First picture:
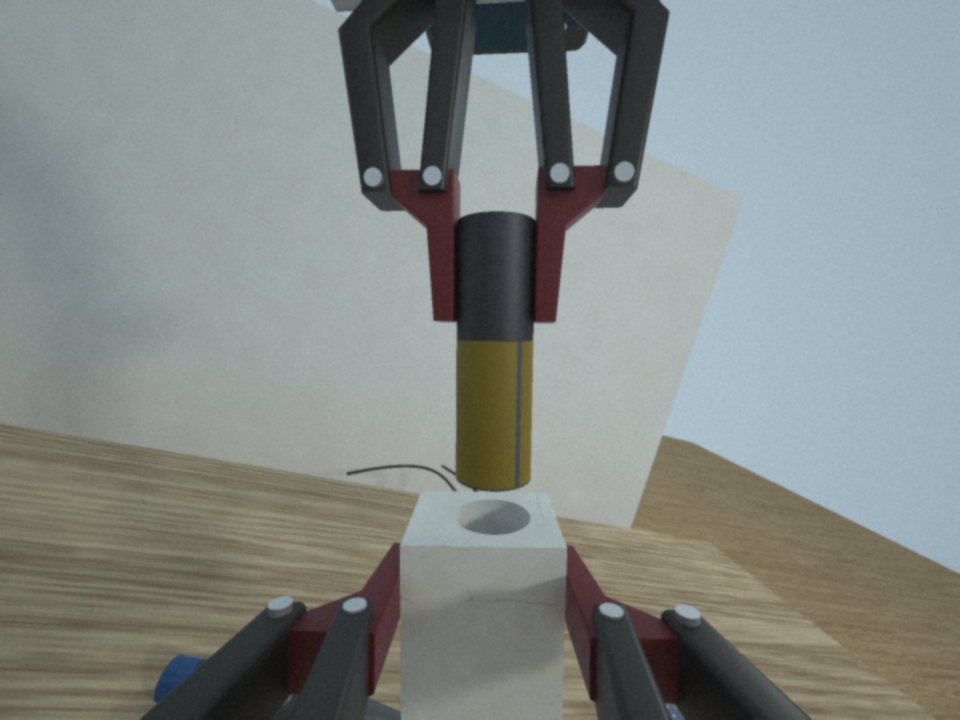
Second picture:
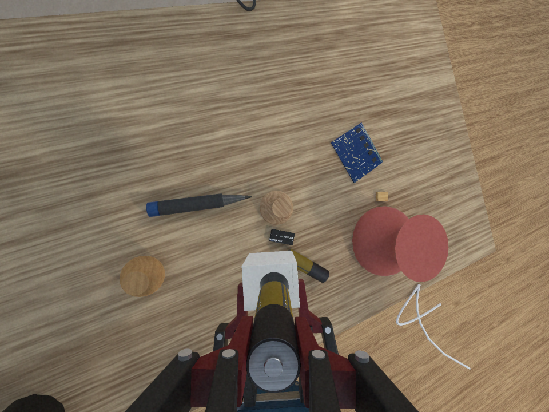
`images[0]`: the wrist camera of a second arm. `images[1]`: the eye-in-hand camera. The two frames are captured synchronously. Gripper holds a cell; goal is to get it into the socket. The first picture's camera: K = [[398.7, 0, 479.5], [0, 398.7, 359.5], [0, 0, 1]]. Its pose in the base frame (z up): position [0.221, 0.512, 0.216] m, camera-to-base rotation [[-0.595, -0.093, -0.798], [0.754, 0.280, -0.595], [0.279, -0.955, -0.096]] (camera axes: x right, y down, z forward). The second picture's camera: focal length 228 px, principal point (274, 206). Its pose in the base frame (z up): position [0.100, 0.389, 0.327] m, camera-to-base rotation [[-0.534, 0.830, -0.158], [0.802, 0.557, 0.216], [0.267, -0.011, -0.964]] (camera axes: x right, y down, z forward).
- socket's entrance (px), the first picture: (492, 515)
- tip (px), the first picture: (493, 477)
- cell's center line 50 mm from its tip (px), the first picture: (495, 297)
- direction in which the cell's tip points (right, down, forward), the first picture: [-0.01, 1.00, 0.08]
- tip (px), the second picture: (274, 296)
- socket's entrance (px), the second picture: (274, 286)
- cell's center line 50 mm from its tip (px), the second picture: (273, 336)
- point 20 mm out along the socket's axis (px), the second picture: (273, 297)
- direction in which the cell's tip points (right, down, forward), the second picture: [0.00, 0.01, 1.00]
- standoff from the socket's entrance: 12.0 mm
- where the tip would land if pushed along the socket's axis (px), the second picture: (274, 289)
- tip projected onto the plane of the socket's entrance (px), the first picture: (492, 519)
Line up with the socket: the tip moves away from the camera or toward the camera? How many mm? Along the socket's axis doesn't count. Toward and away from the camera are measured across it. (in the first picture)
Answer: away, 2.2 mm
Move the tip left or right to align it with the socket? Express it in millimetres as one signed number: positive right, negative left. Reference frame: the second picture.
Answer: -0.1
